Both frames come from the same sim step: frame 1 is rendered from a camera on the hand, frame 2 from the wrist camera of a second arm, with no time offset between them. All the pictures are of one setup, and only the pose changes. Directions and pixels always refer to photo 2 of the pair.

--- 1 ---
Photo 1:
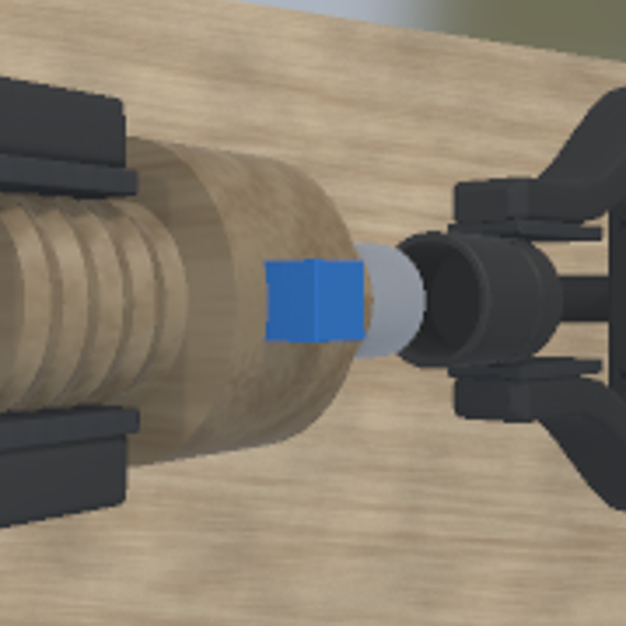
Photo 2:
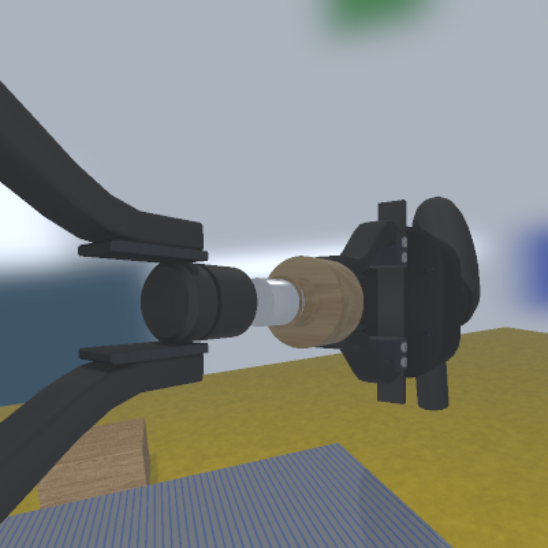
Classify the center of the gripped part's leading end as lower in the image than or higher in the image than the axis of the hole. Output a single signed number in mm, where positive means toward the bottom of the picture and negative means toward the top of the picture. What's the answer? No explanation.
0.0

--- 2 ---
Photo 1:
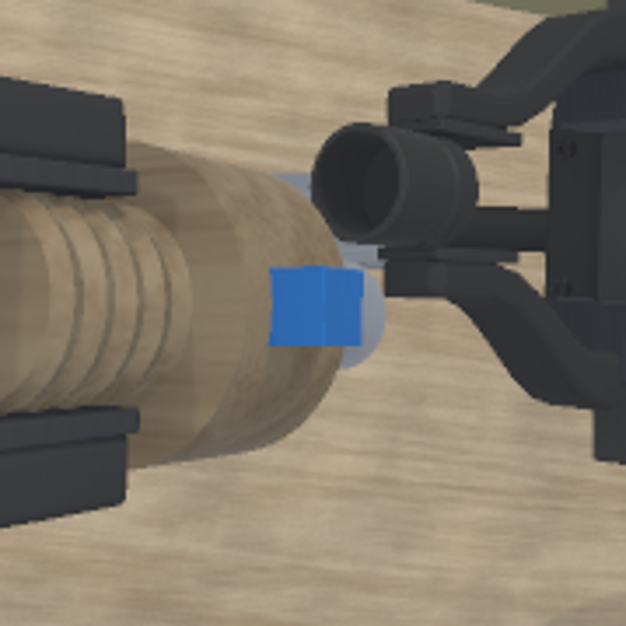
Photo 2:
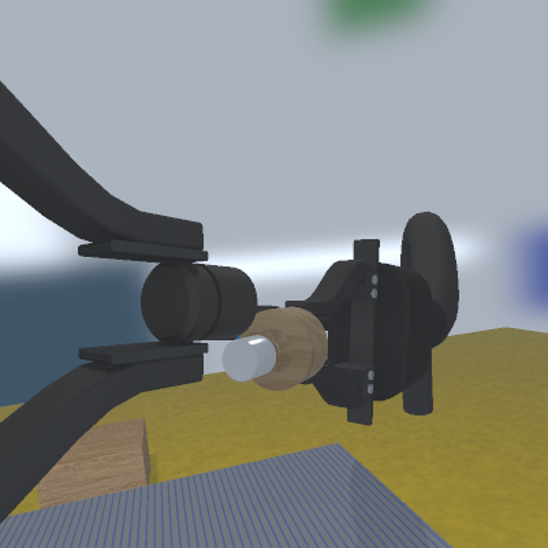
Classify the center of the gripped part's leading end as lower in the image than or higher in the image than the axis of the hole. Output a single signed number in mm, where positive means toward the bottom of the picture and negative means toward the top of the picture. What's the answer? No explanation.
18.6

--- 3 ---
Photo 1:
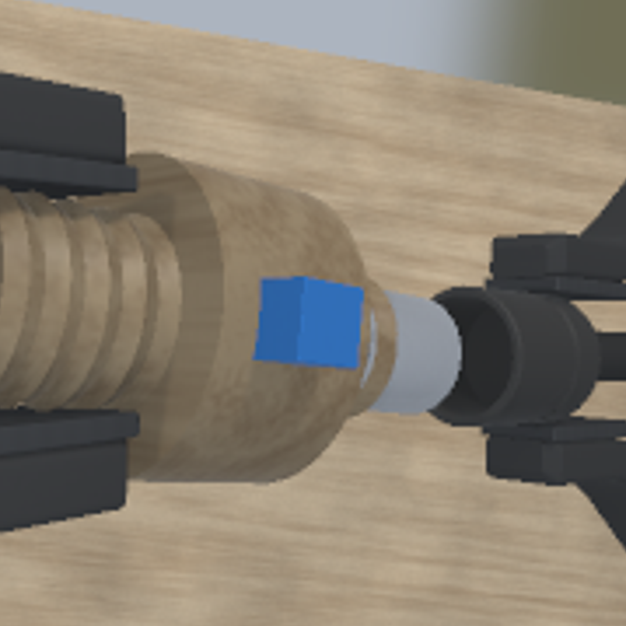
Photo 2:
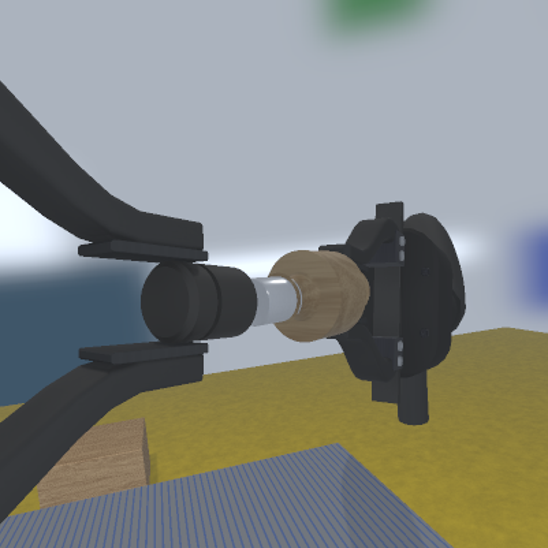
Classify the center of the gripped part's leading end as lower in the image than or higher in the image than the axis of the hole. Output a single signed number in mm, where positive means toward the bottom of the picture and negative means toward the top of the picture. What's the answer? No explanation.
0.1
